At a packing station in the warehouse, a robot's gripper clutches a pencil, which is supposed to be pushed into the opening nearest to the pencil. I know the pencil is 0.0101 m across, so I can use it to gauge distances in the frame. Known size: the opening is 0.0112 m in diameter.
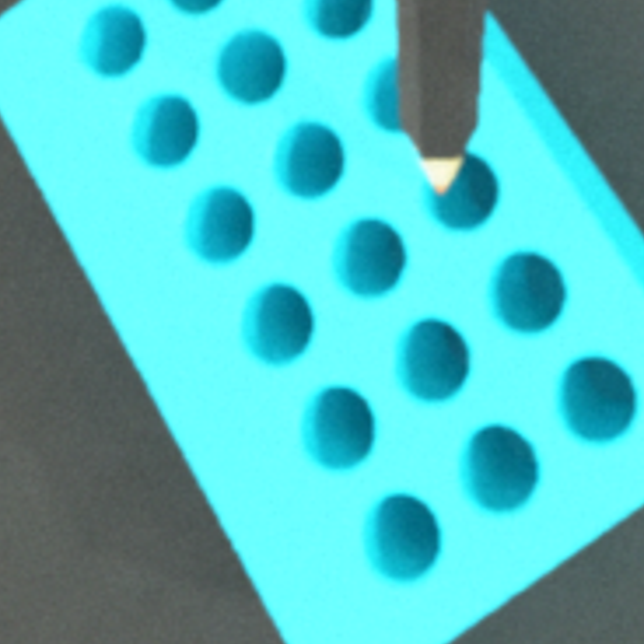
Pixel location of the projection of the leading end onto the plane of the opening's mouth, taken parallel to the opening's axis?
[444, 188]

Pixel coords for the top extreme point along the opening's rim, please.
[459, 149]

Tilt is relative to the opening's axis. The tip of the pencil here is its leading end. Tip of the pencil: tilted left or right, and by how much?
Left by 12°

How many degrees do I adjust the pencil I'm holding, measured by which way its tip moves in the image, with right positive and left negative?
12°

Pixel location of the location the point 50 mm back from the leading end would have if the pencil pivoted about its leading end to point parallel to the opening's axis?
[335, 204]

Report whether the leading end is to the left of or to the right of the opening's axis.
left

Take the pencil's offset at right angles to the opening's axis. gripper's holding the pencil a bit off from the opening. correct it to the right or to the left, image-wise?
to the right

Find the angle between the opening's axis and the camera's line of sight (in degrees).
12 degrees

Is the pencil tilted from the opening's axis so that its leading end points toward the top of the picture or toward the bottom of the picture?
down

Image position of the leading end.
[440, 189]
